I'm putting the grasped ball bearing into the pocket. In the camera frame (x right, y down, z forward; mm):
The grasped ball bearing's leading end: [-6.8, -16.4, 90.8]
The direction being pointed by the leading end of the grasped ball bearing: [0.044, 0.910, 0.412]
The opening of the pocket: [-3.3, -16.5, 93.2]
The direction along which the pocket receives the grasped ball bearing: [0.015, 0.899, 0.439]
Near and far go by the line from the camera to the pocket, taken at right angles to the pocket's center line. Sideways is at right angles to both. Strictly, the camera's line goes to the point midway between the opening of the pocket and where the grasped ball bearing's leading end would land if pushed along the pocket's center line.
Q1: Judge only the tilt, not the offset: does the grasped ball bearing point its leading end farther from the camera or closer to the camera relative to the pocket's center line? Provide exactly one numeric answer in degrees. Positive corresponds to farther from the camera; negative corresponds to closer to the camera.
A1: -1.8

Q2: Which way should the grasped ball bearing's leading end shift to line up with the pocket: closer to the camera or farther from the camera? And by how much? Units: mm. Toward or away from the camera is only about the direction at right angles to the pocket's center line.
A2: Farther, 2 mm

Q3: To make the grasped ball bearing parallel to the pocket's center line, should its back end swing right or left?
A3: Right

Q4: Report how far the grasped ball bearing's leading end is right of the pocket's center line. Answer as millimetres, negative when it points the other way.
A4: -4
